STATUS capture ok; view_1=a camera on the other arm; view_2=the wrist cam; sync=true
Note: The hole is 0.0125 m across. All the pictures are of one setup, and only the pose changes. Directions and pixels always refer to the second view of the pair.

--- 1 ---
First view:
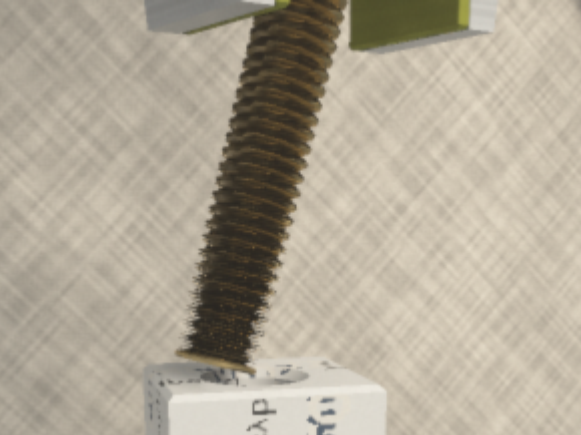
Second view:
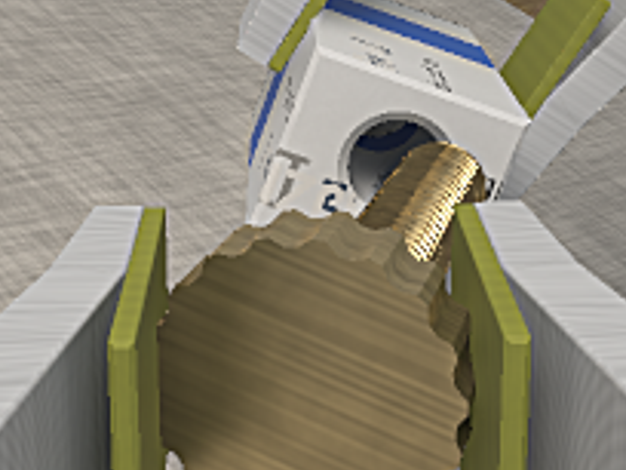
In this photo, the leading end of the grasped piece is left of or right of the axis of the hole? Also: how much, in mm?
right, 5 mm
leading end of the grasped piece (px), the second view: [441, 185]
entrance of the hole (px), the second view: [397, 169]
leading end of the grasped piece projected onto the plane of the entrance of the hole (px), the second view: [440, 181]
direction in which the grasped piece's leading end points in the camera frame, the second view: [0.28, -0.25, 0.92]
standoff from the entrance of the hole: 2 mm

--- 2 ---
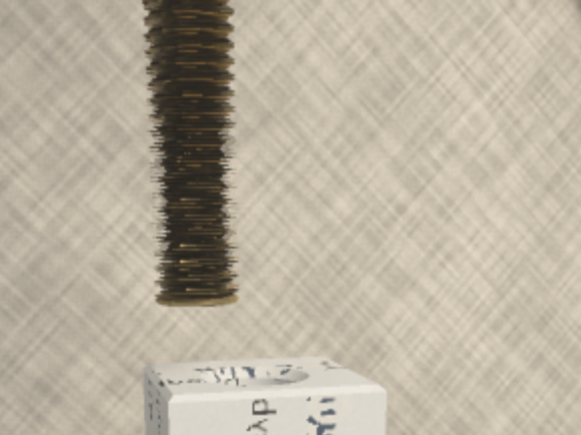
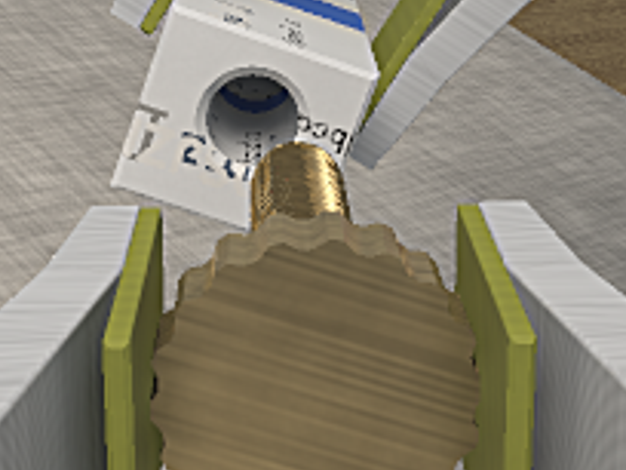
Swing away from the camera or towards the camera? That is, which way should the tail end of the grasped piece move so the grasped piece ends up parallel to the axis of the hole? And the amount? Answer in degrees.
0°
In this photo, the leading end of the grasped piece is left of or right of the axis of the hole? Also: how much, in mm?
right, 6 mm
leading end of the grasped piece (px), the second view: [296, 184]
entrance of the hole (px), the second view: [252, 122]
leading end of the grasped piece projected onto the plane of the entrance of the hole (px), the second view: [295, 162]
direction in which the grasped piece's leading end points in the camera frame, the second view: [-0.02, -0.25, 0.97]
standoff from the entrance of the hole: 10 mm

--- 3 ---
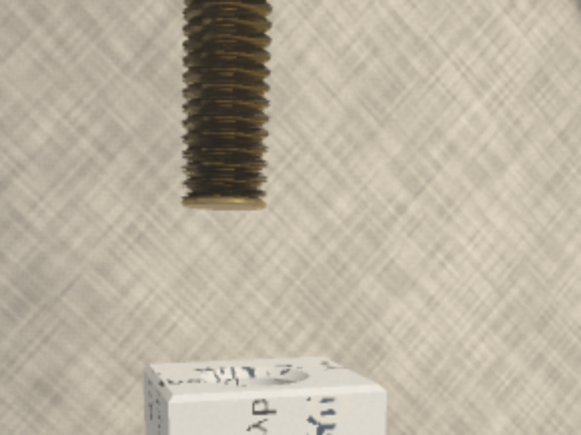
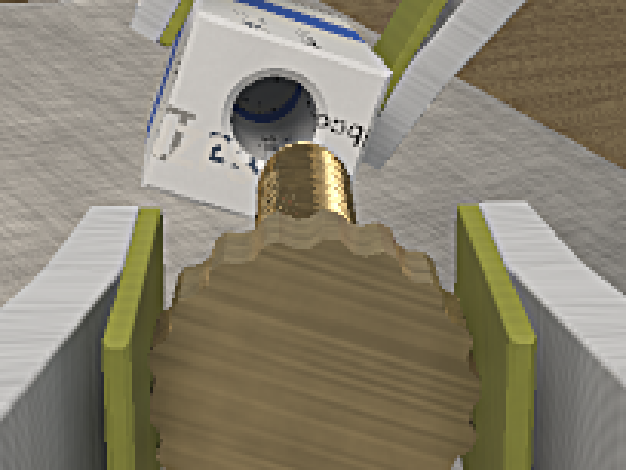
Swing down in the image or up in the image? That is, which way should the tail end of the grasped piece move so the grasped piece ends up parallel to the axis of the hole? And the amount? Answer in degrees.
up, 3°
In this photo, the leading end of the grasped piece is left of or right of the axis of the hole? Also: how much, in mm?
right, 2 mm
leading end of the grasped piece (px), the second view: [303, 185]
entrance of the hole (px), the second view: [275, 121]
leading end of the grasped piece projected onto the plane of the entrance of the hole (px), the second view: [290, 148]
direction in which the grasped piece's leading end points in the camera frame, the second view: [0.00, -0.25, 0.97]
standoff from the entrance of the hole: 23 mm

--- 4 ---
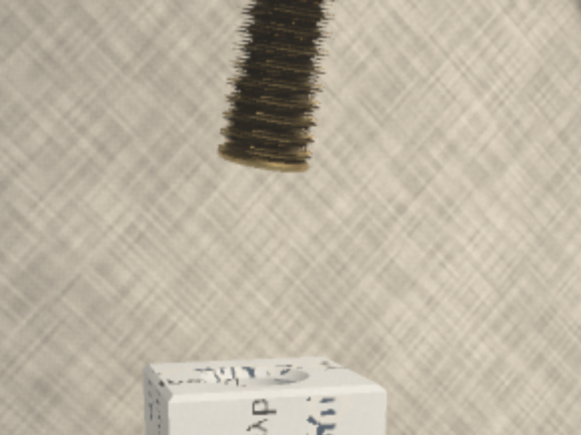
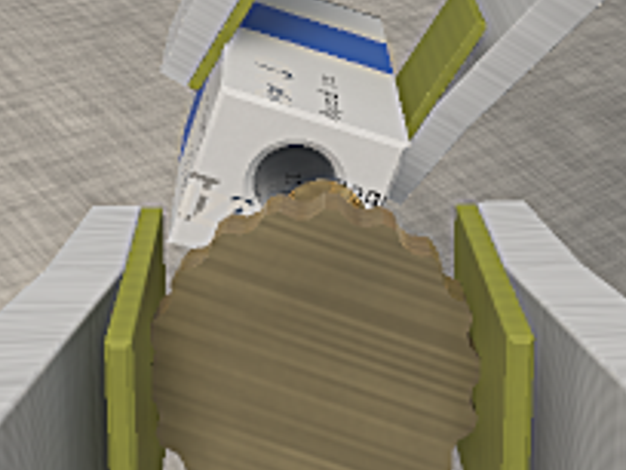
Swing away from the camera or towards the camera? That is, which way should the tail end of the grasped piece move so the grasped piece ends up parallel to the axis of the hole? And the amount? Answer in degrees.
away, 14°
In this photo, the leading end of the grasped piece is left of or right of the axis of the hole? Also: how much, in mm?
right, 4 mm
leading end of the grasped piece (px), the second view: [323, 223]
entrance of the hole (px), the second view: [295, 187]
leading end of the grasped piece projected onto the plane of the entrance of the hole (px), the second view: [316, 141]
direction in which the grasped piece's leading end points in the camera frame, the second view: [0.04, -0.14, 0.99]
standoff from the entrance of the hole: 28 mm

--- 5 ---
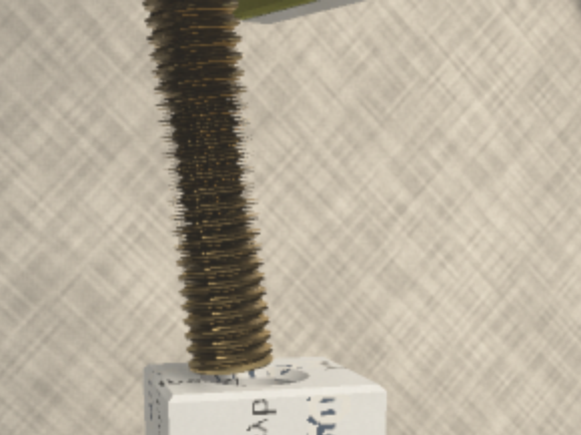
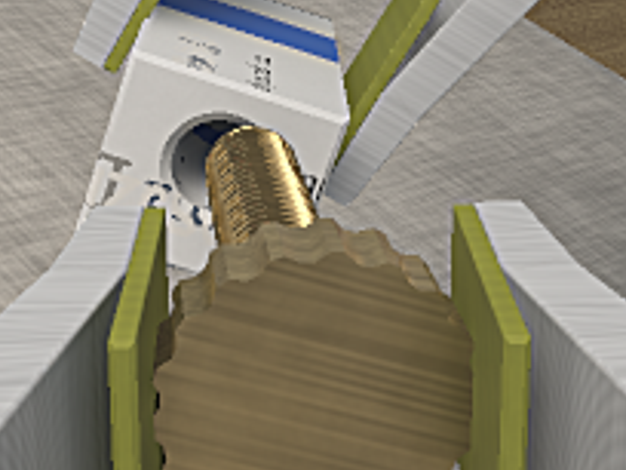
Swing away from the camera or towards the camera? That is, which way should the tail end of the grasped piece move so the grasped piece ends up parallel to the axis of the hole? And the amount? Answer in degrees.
towards, 1°
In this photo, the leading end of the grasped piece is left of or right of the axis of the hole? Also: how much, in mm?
right, 4 mm
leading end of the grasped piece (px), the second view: [250, 169]
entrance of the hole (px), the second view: [219, 169]
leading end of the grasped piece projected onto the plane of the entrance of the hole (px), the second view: [251, 164]
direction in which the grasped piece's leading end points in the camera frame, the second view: [-0.11, -0.30, 0.95]
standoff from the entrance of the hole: 2 mm

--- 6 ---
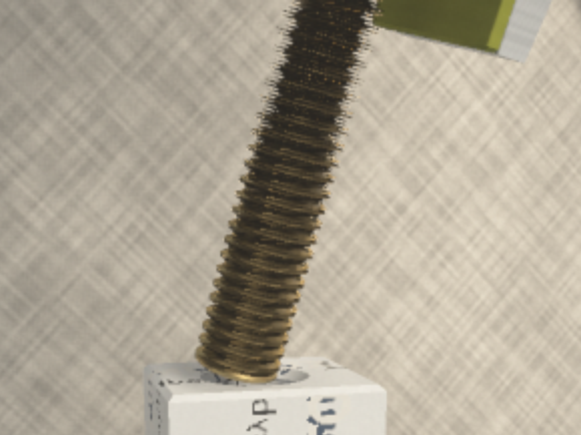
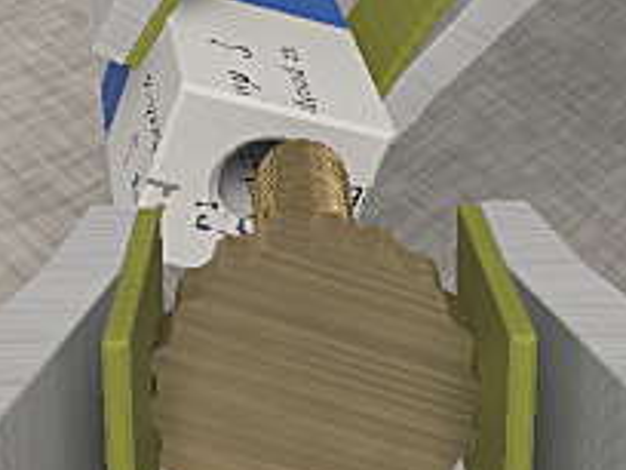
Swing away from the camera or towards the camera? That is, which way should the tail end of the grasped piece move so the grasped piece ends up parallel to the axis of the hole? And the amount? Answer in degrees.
away, 17°
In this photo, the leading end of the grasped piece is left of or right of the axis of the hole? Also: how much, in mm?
right, 4 mm
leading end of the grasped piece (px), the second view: [301, 181]
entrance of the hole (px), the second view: [267, 187]
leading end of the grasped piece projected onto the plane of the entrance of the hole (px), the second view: [298, 174]
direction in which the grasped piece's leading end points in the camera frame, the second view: [-0.01, -0.26, 0.96]
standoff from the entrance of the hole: 2 mm
